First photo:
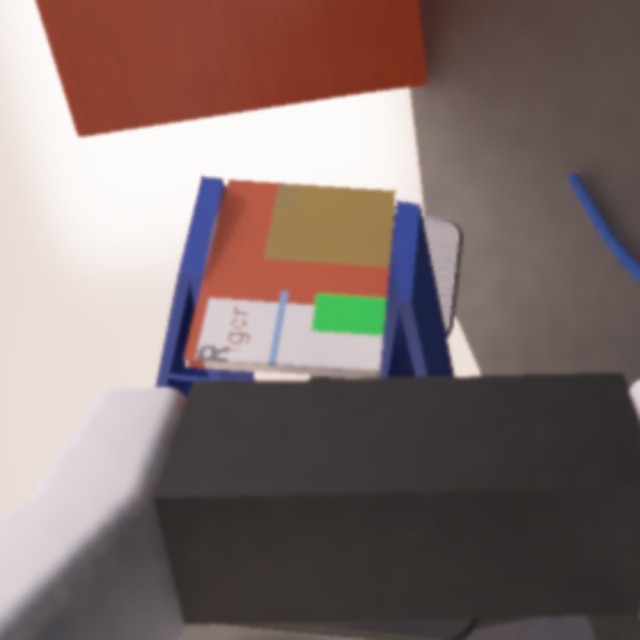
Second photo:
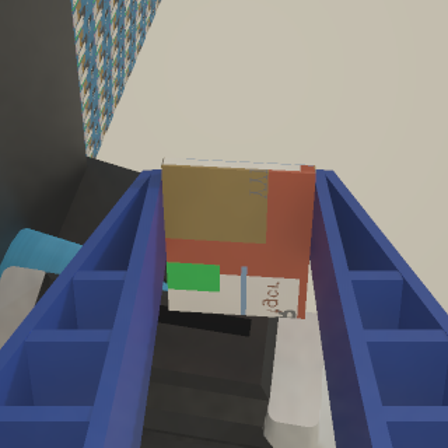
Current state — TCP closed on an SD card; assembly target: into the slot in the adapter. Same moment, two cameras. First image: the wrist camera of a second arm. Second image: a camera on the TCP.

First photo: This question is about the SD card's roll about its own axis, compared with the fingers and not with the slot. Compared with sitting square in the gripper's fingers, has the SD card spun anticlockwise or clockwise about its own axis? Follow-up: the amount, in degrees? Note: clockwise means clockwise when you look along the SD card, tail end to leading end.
clockwise, 4°
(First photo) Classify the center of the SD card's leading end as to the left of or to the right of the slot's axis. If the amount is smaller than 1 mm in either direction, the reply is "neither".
left
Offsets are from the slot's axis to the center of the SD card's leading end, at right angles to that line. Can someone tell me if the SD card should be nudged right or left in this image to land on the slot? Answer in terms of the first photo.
It should be nudged right.
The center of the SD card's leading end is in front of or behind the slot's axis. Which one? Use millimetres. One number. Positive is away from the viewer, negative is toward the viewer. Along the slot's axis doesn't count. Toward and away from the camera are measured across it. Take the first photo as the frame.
+2.5
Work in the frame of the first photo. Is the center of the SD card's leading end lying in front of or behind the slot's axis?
behind
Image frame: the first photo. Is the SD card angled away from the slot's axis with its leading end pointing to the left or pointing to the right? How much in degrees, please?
left, 1°
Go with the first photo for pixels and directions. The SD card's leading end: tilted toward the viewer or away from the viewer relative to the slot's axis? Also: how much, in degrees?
away, 22°
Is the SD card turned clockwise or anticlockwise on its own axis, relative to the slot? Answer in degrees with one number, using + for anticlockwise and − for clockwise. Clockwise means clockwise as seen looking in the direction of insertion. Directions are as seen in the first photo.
+4
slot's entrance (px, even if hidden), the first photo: x=358, y=407
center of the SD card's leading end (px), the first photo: x=282, y=369
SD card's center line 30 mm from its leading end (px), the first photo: x=311, y=198
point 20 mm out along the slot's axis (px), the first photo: x=363, y=321
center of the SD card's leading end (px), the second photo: x=236, y=310
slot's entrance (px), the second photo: x=184, y=317
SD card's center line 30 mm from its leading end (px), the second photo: x=238, y=175
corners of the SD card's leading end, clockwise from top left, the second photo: x=170, y=302, x=304, y=310, x=304, y=319, x=168, y=311
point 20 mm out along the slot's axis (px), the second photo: x=181, y=275
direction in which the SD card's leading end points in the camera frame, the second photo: [-0.01, 0.87, 0.48]
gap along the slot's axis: 9.7 mm
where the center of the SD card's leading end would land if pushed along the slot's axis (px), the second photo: x=235, y=329
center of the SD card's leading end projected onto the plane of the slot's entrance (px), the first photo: x=273, y=414
